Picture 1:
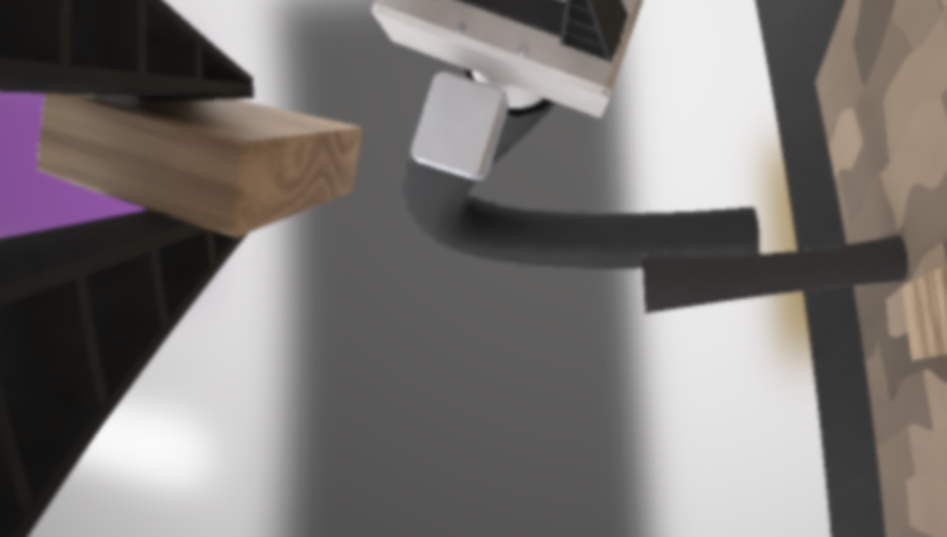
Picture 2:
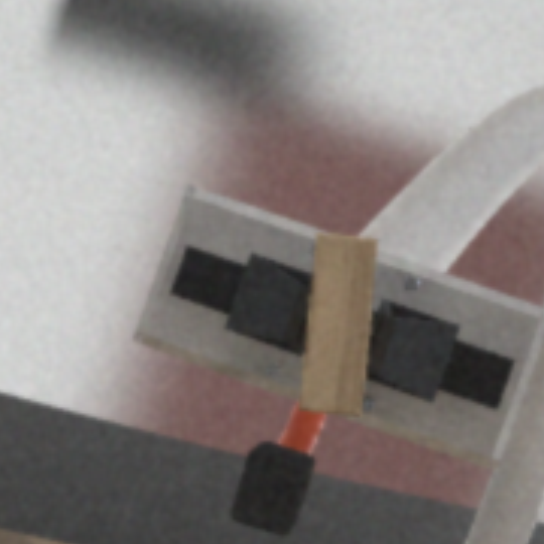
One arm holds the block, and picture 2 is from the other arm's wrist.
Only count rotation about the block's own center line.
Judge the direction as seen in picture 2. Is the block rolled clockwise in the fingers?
no

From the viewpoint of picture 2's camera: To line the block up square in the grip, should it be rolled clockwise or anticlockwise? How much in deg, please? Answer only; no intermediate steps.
clockwise, 14°

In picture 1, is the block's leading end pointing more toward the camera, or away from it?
away

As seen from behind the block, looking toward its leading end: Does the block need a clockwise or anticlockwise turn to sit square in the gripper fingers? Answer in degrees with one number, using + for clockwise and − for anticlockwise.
-14

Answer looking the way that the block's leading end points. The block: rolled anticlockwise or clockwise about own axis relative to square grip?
clockwise
